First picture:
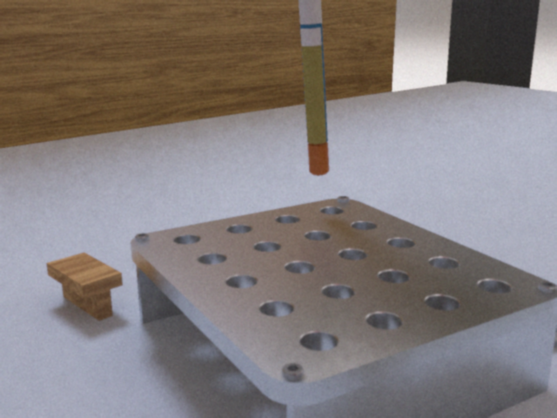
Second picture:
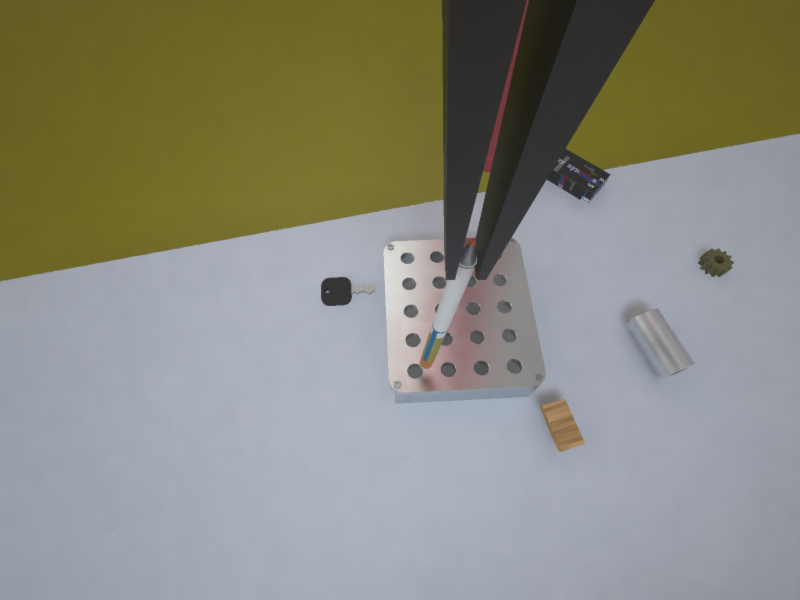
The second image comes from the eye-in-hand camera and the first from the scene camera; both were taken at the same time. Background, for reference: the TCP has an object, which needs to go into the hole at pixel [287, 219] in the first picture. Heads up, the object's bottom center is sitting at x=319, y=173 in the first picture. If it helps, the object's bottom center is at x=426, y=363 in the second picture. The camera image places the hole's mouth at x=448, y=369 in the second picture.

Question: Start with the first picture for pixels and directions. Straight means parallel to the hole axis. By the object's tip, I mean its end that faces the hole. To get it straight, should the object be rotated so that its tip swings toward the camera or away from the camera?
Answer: Toward the camera

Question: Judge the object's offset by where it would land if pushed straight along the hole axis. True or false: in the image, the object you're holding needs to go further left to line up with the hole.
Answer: True

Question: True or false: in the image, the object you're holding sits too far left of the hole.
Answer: False

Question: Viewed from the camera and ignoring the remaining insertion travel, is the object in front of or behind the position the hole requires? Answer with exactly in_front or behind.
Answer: behind

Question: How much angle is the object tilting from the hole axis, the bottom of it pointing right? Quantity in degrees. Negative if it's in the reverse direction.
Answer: 4
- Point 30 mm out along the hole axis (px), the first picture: x=287, y=146
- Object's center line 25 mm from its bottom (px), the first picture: x=316, y=112
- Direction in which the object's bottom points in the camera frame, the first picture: [0.07, 0.94, 0.34]
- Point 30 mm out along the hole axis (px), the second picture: x=453, y=353
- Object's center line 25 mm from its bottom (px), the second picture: x=431, y=348
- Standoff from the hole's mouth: 17 mm
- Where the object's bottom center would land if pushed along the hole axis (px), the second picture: x=424, y=371
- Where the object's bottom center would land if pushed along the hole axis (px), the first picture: x=318, y=212
